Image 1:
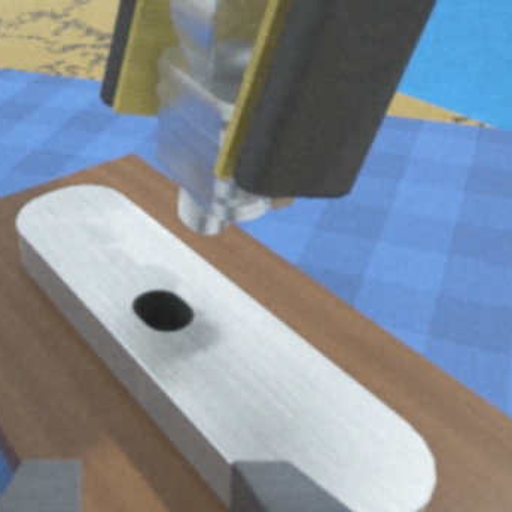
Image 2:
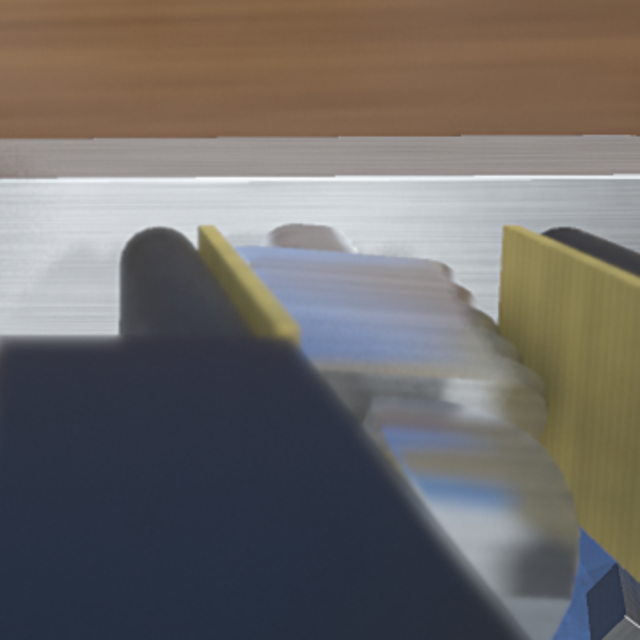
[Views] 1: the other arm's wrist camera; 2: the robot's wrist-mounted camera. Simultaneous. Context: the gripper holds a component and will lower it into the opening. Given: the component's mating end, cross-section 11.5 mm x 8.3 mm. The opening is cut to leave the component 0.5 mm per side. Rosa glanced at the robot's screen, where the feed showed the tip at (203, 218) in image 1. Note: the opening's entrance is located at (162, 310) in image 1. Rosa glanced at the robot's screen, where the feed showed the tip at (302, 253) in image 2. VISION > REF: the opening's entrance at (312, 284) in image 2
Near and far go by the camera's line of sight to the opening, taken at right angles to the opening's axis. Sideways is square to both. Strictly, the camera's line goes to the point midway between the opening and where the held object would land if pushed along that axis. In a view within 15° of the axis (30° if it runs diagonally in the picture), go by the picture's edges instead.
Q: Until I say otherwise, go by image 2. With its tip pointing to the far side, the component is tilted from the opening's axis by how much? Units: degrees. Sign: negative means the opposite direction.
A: 0
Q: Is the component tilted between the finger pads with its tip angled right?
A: no
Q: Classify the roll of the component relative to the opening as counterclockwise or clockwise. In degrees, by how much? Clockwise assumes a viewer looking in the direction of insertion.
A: clockwise, 7°
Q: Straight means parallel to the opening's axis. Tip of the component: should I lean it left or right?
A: Right.
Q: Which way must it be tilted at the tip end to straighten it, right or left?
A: right
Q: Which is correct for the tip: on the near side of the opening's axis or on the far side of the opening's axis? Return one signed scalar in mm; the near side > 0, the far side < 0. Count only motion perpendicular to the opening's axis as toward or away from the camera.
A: +14.8
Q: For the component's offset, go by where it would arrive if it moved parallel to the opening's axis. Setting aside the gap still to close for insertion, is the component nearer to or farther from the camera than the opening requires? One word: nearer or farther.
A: nearer
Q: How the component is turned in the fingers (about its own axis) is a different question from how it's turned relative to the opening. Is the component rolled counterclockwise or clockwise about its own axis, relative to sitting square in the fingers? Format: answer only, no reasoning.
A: clockwise
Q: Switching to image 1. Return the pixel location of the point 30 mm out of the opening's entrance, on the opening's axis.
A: (161, 167)
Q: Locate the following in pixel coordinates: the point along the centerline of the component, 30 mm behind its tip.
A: (219, 59)
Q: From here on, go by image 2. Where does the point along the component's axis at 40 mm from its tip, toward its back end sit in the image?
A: (460, 526)
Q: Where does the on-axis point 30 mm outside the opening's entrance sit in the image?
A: (388, 450)
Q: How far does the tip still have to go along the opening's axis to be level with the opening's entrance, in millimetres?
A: 12.4 mm
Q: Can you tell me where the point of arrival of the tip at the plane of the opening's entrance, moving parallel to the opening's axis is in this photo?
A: (277, 198)
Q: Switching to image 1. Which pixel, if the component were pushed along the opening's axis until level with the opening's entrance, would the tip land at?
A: (201, 270)
